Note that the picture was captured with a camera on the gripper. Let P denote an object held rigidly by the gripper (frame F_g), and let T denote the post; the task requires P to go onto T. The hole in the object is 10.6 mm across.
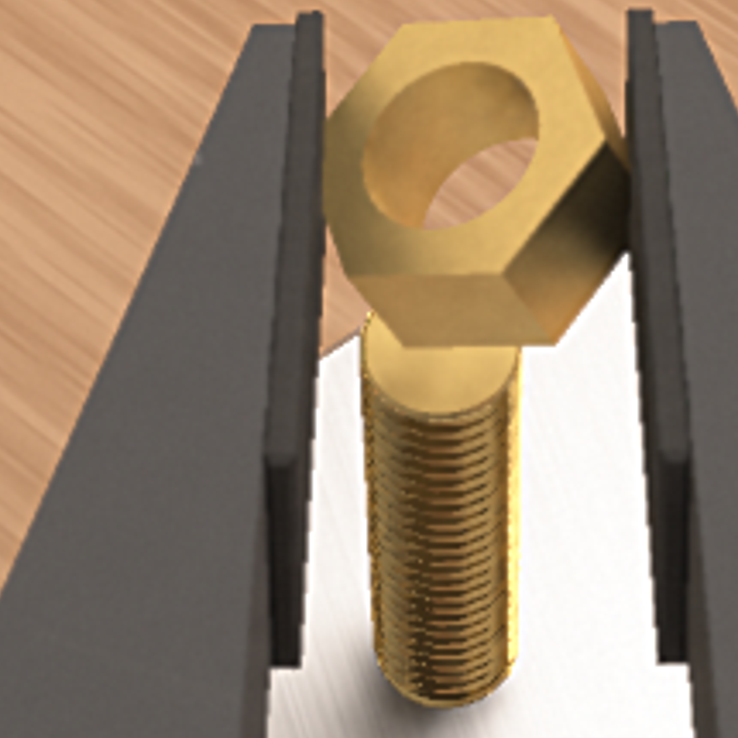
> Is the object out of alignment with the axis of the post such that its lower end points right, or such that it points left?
right

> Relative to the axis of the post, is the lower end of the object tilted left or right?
right

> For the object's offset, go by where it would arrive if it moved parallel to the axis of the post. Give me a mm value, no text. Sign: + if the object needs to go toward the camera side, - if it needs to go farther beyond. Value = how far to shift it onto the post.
-0.6

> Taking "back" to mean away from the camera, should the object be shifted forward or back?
back

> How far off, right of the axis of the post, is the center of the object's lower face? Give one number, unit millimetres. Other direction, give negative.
3.9

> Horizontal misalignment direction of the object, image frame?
right

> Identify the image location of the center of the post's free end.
(440, 345)

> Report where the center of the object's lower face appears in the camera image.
(507, 221)

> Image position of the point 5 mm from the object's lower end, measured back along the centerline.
(474, 176)

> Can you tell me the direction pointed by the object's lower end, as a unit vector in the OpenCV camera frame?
[0.37, 0.63, 0.68]

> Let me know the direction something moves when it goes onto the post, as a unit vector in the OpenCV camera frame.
[0.00, 0.68, 0.73]

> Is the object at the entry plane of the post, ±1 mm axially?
no

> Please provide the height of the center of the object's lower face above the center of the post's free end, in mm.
14.7 mm

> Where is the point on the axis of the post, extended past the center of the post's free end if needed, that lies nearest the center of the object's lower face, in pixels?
(438, 212)

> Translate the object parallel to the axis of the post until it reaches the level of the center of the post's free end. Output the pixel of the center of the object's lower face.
(507, 353)
